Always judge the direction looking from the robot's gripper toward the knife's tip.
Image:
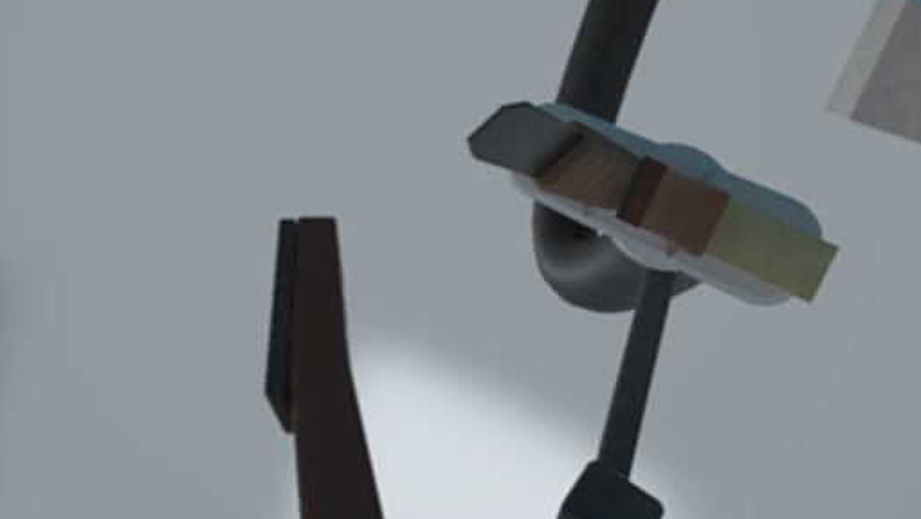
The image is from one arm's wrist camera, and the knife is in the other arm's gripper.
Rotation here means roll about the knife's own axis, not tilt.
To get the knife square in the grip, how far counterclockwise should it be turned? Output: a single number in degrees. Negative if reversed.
-25
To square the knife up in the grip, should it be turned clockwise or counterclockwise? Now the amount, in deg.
clockwise, 25 deg
